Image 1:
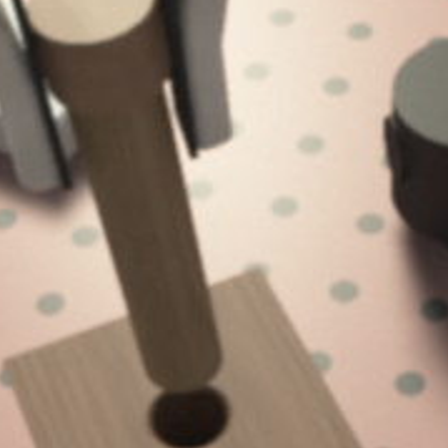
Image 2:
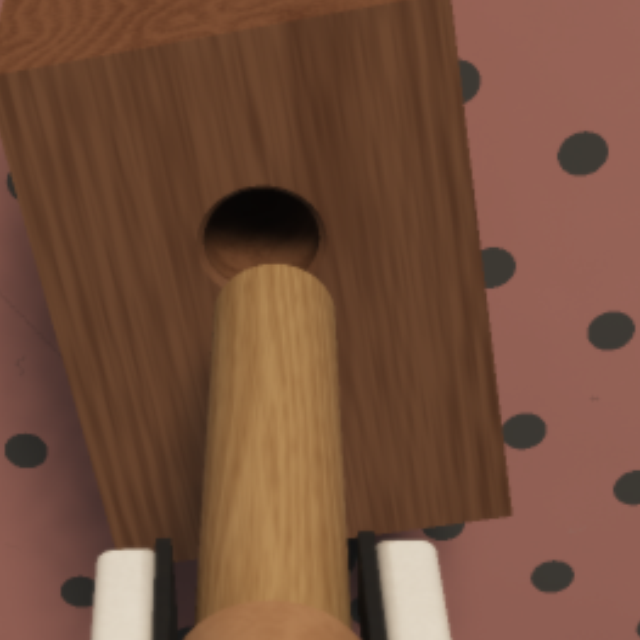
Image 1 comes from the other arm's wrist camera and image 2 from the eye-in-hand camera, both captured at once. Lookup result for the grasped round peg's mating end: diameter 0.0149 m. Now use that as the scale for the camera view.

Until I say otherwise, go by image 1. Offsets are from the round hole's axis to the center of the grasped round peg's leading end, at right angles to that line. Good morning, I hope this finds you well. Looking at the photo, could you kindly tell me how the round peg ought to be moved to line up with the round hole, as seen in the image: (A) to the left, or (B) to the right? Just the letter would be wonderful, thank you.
A
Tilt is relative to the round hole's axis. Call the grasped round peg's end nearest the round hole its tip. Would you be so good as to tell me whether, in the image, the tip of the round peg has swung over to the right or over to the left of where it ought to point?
It has swung 2° over to the right.
